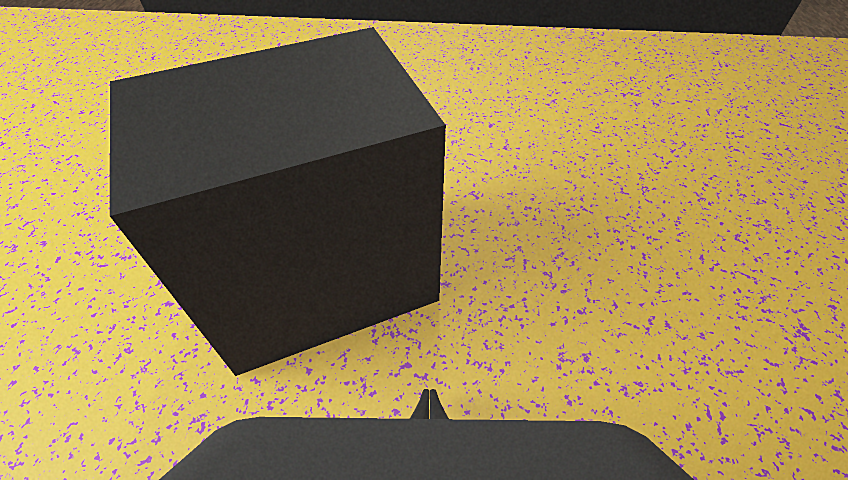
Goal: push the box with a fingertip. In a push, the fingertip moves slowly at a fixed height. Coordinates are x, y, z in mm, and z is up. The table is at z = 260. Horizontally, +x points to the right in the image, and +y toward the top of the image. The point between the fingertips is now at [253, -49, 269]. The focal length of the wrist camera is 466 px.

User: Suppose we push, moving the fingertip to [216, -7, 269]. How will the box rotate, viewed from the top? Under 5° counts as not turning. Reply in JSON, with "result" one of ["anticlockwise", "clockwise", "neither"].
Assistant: {"result": "neither"}
